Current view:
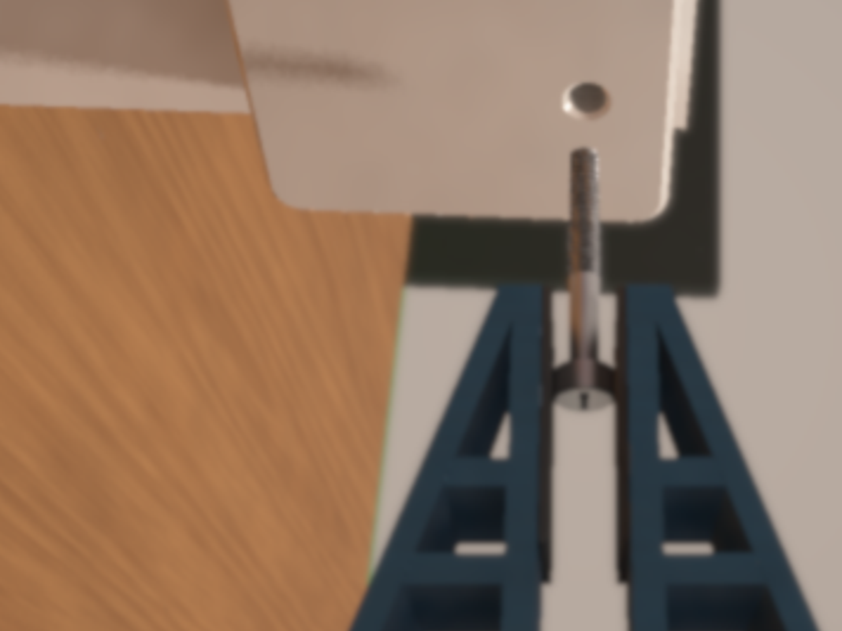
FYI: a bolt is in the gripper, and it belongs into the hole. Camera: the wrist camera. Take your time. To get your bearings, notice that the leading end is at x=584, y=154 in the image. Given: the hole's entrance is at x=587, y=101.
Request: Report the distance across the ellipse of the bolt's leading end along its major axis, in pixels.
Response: 30 px
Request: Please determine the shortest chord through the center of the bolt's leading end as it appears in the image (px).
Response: 17 px
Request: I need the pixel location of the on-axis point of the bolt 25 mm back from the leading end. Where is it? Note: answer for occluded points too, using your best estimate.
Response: x=584, y=380
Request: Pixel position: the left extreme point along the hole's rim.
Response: x=567, y=100
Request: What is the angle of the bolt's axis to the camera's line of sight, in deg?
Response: 55.2°
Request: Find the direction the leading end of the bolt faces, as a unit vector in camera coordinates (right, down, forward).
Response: [0.00, -0.89, 0.46]
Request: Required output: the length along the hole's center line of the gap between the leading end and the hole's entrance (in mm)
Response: 7.7 mm
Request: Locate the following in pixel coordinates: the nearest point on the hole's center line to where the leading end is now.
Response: x=583, y=150
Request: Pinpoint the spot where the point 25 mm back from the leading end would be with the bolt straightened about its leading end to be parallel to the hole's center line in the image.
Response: x=570, y=343
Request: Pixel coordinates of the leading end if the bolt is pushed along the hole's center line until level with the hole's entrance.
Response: x=587, y=105
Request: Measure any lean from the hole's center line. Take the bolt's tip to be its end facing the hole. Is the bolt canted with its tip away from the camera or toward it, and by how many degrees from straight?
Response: Tip toward the camera, 14.0°
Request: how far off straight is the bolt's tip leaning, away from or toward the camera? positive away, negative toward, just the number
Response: -14.0°
